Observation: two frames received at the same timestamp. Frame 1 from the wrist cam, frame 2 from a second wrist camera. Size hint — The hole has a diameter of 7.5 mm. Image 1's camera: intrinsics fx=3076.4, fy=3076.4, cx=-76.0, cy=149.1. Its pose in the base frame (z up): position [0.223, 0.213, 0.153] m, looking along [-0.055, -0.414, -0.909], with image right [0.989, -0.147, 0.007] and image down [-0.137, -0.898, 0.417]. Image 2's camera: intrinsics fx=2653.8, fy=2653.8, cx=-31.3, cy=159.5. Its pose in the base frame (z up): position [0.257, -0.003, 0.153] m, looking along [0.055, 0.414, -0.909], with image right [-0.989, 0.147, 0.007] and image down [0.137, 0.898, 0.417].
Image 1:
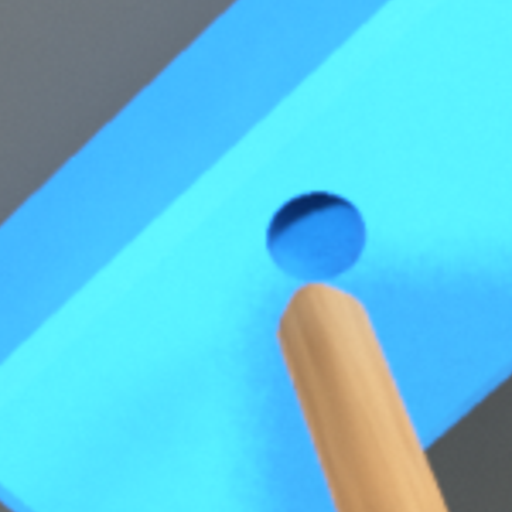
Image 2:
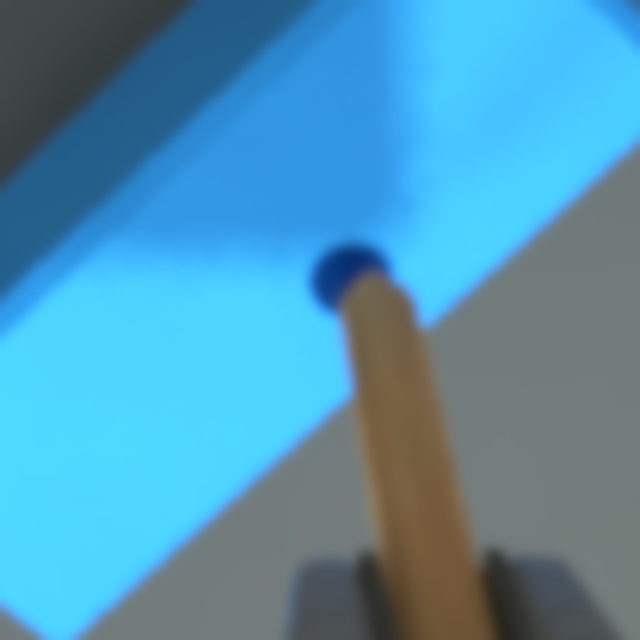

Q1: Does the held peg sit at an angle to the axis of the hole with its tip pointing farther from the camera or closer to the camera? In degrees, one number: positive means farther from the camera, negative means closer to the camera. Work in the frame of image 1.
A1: -1
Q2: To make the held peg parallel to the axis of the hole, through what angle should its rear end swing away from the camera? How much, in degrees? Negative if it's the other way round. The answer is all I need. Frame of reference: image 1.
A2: -1
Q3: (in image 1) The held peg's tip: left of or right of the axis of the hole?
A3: left
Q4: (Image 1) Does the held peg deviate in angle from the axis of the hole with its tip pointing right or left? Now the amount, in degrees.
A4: left, 3°
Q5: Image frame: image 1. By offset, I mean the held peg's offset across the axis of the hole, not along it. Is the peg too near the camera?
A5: No
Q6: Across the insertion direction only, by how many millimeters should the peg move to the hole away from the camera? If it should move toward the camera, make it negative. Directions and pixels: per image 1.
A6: -2 mm
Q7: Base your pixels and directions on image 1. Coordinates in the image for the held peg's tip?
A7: (313,304)
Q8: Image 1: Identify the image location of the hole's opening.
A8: (316,236)
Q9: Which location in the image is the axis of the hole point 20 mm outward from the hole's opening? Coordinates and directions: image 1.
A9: (351,366)
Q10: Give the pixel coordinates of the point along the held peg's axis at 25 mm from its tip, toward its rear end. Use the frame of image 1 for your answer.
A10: (379,480)
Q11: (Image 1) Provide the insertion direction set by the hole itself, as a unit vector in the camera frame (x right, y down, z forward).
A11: [-0.01, -0.42, 0.91]
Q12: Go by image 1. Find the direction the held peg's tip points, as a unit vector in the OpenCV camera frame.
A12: [-0.06, -0.42, 0.91]
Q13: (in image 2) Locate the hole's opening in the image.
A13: (351,280)
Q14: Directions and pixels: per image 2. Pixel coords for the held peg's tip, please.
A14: (374,291)
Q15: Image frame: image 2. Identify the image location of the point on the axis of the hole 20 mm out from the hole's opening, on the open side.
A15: (386,395)
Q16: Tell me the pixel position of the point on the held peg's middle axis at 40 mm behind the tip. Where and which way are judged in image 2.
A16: (426,551)
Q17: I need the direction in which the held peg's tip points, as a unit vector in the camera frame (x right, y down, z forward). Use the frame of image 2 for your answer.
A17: [0.05, -0.42, 0.91]
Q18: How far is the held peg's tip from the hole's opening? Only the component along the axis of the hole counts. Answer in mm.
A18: 6 mm
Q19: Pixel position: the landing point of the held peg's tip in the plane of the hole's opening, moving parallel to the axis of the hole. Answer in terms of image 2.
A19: (363,256)
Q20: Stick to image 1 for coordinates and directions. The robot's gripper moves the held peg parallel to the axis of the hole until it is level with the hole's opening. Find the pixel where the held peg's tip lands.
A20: (303,264)
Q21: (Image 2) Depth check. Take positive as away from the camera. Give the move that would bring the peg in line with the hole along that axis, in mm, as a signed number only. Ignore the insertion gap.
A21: +2
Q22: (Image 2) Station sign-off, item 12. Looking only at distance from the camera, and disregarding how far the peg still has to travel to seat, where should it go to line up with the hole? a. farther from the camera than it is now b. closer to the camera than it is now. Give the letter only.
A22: a
